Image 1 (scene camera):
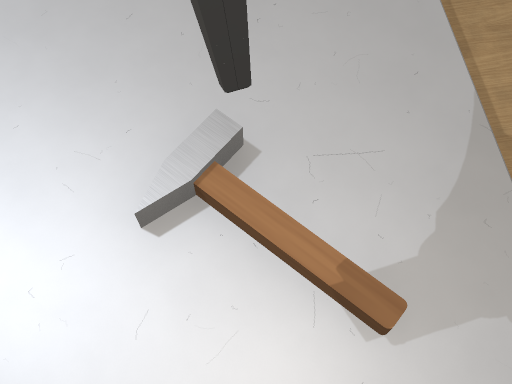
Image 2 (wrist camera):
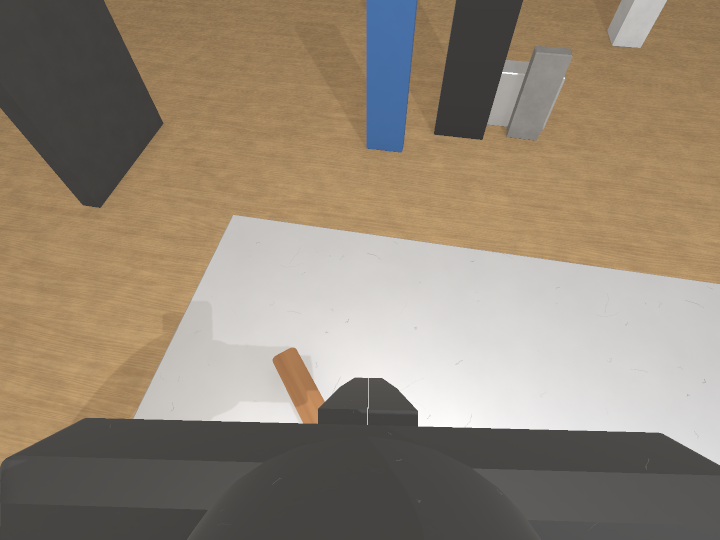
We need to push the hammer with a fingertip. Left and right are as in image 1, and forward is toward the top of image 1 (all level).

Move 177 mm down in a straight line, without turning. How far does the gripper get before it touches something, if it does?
About 159 mm
